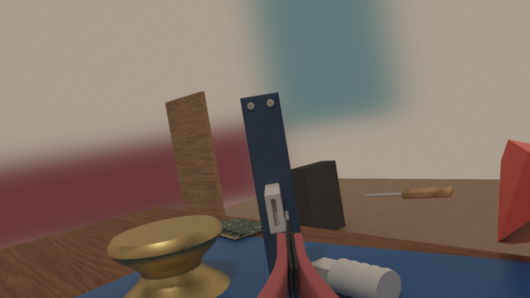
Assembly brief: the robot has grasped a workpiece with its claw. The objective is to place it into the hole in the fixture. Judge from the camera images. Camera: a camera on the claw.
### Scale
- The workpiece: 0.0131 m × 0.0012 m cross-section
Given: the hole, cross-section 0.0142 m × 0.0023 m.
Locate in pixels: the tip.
[286, 224]

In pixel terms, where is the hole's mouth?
[275, 213]

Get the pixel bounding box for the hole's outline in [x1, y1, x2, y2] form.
[270, 199, 280, 227]

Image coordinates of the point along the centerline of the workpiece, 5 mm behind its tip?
[286, 229]

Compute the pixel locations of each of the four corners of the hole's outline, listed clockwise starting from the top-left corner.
[270, 199], [275, 199], [280, 227], [275, 227]

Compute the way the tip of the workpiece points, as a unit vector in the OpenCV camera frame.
[0.00, -0.21, 0.98]

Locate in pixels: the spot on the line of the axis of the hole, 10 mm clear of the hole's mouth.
[275, 218]

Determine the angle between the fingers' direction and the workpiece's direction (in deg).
0.0°

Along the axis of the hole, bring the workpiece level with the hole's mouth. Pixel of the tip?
[284, 213]

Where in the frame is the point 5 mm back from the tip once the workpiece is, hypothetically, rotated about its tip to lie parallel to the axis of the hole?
[286, 227]

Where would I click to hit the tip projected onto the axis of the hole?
[275, 224]

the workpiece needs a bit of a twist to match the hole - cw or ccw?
ccw

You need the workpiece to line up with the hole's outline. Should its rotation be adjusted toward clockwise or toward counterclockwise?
It should be adjusted toward counterclockwise.

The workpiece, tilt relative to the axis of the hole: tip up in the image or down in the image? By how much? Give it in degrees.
Up, 8.8°

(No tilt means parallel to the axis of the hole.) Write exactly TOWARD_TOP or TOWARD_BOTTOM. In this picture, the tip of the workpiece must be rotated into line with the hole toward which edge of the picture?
TOWARD_BOTTOM

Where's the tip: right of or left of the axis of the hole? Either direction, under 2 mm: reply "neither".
Right

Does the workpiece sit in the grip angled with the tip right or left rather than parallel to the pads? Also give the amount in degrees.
0.0°
